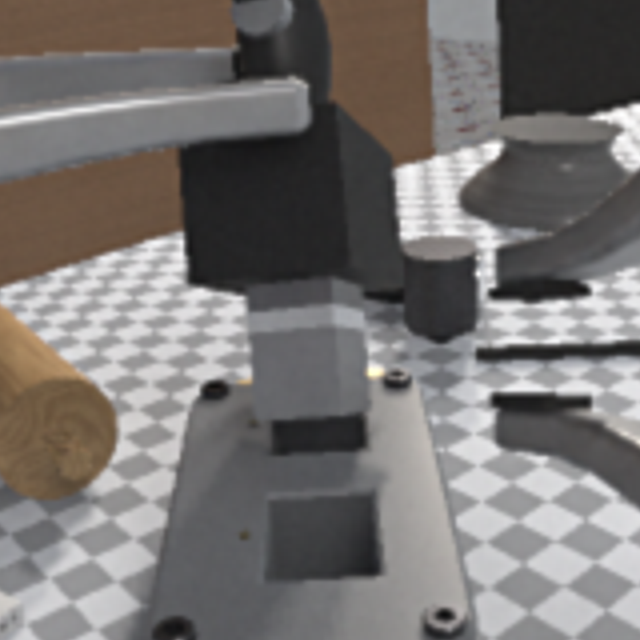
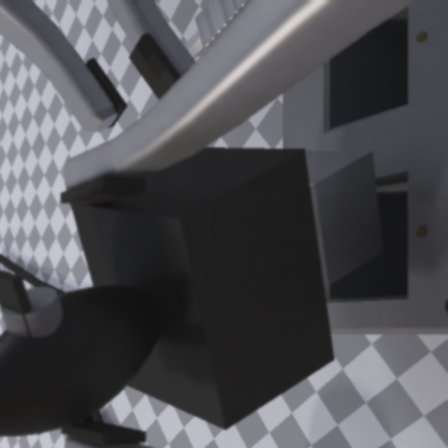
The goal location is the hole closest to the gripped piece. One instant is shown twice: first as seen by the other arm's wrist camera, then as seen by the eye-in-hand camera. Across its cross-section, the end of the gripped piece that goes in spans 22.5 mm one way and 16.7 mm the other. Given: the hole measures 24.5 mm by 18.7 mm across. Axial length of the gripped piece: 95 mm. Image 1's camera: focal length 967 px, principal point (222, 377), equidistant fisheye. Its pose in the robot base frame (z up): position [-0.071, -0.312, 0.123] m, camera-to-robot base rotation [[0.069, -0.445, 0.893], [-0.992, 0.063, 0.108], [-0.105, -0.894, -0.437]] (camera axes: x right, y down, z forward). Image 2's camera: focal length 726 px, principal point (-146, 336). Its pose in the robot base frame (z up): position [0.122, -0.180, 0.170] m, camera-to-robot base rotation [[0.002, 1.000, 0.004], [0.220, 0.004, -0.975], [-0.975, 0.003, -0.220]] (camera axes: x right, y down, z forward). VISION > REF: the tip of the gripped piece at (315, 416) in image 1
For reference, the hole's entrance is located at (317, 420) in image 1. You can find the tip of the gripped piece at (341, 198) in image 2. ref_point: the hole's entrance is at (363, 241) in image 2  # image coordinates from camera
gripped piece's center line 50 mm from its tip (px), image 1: (295, 162)
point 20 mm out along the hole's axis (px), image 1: (311, 330)
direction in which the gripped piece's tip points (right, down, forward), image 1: [0.07, 1.00, -0.02]
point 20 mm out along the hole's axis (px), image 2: (285, 238)
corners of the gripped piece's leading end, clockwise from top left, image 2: (300, 150), (372, 152), (382, 248), (313, 238)
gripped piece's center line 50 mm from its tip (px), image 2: (161, 303)
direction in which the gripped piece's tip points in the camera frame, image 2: [0.86, -0.46, 0.20]
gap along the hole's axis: 6.0 mm
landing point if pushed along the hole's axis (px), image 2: (363, 199)
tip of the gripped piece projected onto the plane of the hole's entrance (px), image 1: (317, 442)
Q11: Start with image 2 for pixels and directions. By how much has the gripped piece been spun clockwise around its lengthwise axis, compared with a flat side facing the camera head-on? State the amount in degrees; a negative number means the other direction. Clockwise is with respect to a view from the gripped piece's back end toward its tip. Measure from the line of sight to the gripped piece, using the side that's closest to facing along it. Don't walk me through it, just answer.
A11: +33
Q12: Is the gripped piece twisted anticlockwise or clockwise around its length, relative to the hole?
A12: clockwise
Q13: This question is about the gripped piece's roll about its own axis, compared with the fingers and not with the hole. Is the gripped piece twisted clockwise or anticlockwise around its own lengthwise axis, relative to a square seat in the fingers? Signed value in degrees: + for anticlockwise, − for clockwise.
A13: -16
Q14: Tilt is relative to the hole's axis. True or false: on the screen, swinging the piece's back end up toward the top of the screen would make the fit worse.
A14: False
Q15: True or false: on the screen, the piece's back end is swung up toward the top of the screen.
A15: False
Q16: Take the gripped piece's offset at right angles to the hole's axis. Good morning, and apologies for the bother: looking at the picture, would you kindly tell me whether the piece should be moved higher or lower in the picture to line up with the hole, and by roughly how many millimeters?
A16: Lower, by 8.9 mm
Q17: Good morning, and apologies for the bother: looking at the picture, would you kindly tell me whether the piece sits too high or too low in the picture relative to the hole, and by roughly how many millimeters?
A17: Too high, by 8.9 mm
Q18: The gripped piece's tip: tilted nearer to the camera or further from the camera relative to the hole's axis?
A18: further
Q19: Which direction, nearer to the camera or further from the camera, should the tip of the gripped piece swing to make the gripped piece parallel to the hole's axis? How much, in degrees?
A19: nearer, 6°
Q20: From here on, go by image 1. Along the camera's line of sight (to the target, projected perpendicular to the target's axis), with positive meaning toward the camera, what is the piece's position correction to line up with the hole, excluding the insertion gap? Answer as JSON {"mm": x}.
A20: {"mm": -9.0}
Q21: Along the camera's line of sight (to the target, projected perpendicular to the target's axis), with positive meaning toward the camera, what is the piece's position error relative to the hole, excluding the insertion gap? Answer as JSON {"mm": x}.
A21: {"mm": 9.0}
